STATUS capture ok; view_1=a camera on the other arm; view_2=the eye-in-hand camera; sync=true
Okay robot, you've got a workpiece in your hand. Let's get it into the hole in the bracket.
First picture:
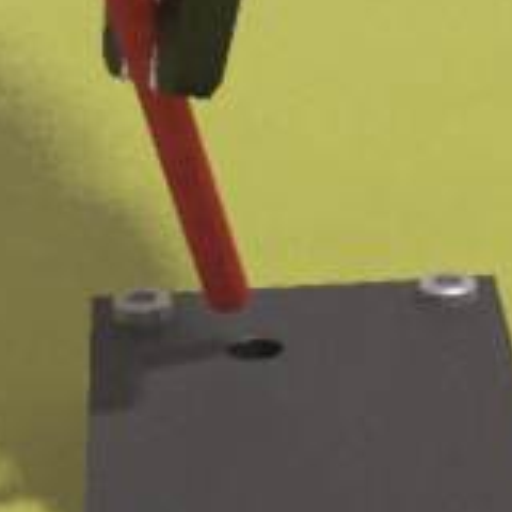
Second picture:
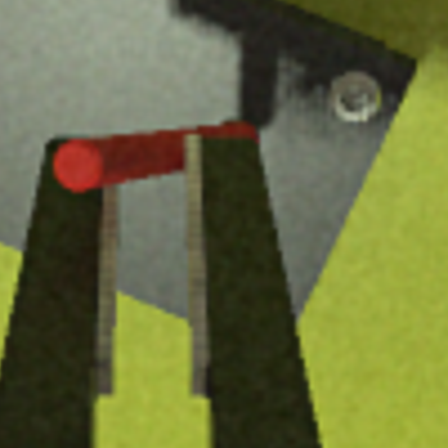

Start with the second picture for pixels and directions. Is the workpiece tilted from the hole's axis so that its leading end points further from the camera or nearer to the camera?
further

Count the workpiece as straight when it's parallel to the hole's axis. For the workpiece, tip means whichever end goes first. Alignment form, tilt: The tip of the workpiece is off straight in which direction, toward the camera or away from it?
The tip is off straight by 14° away from the camera.

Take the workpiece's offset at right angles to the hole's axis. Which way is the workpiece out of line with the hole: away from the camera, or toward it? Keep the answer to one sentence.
It is out of line toward the camera.

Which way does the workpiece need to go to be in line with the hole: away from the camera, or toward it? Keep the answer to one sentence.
It needs to go away from the camera.

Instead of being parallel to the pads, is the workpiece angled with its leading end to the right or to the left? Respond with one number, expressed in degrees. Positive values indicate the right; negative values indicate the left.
21

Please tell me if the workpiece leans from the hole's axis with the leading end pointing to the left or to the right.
right

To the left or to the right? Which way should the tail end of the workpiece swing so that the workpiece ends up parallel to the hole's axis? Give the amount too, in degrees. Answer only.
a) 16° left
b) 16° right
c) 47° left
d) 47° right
b
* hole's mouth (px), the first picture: (255, 348)
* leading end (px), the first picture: (230, 301)
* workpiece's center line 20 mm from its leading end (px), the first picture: (179, 146)
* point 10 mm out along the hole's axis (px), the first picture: (251, 256)
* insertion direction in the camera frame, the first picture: [0.06, 0.87, 0.49]
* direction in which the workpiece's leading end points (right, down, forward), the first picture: [0.27, 0.66, 0.70]
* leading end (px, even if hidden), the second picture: (241, 141)
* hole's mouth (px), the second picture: (236, 141)
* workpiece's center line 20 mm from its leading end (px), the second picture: (184, 149)
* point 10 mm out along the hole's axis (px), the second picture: (225, 171)
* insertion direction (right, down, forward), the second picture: [0.18, -0.38, 0.91]
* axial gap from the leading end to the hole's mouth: 5 mm
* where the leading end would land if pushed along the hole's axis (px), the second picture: (247, 126)
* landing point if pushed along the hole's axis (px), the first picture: (232, 347)

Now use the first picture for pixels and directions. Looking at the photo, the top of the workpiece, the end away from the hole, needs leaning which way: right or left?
right

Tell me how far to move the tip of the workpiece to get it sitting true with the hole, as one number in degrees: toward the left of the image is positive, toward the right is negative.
12°
